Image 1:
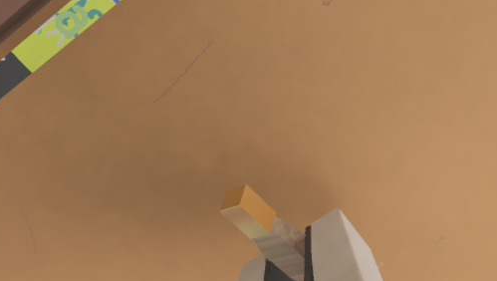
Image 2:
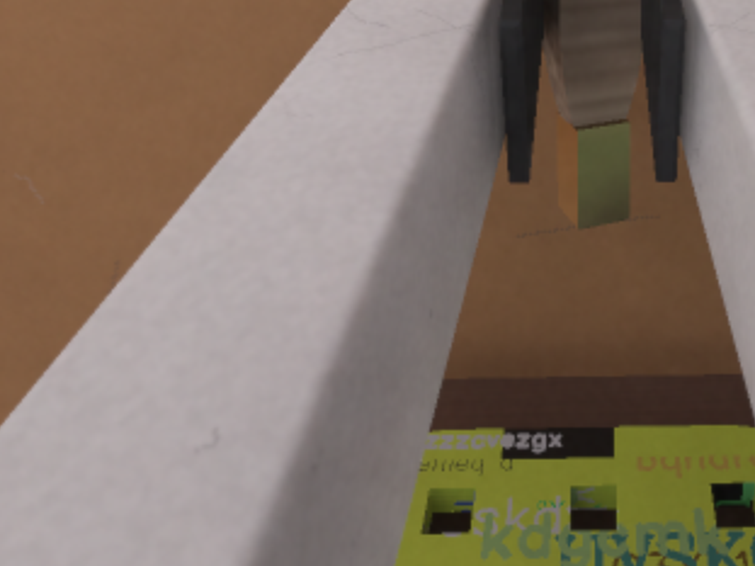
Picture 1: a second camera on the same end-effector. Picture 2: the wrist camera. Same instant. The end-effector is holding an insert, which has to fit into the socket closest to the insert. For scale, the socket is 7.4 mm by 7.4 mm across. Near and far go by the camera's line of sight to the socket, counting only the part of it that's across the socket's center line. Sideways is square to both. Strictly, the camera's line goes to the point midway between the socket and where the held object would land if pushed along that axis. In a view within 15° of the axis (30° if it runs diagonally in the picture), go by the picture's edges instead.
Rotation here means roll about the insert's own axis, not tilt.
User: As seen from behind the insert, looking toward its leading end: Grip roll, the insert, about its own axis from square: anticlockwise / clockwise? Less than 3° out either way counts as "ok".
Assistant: anticlockwise
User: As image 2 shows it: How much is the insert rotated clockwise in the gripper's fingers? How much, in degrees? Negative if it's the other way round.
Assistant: -23
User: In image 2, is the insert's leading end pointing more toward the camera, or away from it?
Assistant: away
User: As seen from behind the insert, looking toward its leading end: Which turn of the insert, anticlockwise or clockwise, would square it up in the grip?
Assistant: clockwise
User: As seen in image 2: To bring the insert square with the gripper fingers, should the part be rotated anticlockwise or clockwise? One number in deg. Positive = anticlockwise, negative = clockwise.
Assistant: -23
